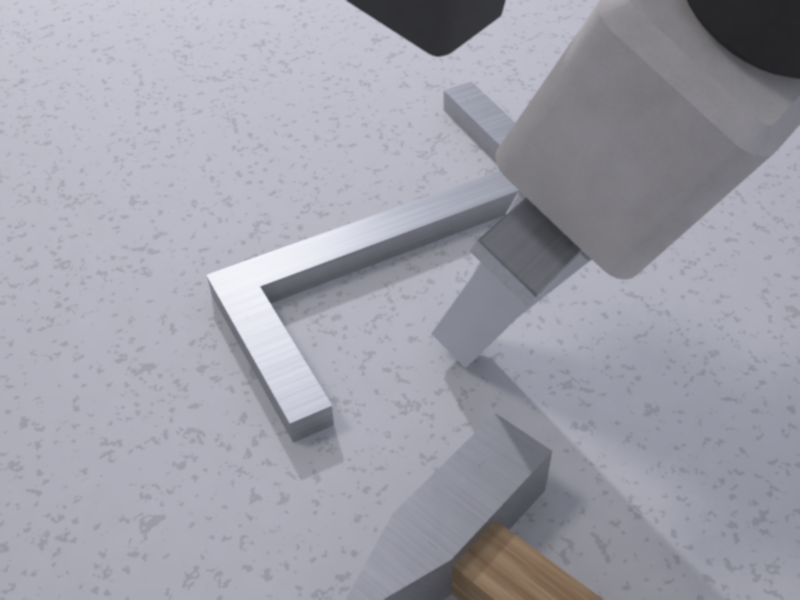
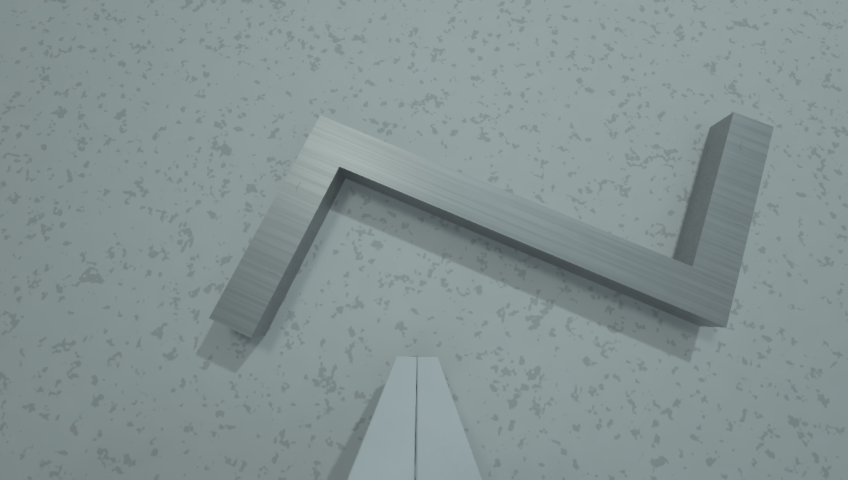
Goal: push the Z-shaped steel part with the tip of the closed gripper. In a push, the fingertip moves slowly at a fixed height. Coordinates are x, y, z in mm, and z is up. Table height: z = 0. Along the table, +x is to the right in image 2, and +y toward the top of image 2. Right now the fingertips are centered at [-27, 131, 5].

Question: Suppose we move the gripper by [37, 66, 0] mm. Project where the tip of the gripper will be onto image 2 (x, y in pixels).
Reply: [517, 191]

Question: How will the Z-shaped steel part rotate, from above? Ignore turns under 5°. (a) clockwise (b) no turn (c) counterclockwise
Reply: b

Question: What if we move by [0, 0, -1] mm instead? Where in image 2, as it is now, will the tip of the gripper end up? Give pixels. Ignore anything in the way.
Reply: [416, 377]

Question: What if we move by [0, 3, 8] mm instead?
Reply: [416, 372]
